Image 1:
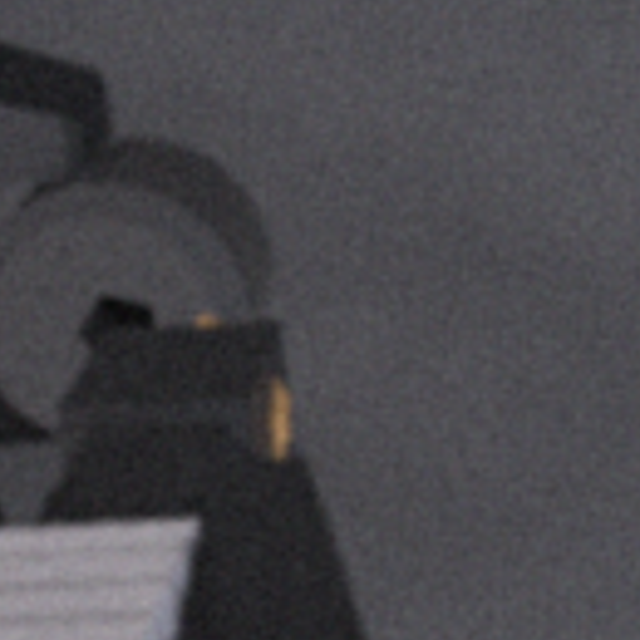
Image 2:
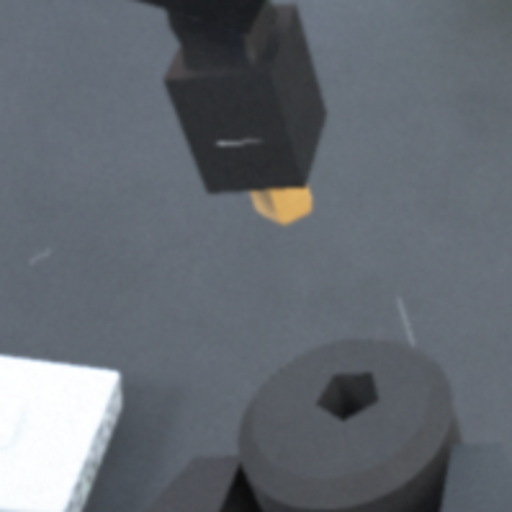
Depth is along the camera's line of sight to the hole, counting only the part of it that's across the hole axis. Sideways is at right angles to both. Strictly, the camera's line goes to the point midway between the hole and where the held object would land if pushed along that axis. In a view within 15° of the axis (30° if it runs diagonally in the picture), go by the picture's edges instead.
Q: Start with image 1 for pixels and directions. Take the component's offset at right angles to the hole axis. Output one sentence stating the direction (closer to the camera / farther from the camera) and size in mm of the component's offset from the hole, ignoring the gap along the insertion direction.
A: The component is 11.8 mm closer to the camera.
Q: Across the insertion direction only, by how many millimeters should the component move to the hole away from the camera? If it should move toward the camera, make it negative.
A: +11.8 mm
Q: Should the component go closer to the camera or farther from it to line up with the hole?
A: Farther
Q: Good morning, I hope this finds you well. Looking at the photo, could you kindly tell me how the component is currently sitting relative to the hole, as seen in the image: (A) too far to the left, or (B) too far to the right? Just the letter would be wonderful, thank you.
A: B
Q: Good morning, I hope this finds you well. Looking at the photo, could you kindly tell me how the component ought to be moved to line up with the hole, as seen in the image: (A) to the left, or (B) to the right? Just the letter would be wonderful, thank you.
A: A
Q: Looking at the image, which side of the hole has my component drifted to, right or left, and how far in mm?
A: Right, 8.4 mm
